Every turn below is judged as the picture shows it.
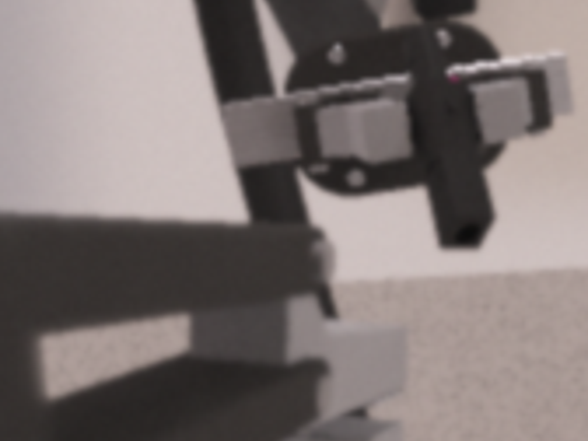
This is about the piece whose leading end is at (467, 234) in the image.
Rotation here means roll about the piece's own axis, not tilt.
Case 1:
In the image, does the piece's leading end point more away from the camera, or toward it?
toward

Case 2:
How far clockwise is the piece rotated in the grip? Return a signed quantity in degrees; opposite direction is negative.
18
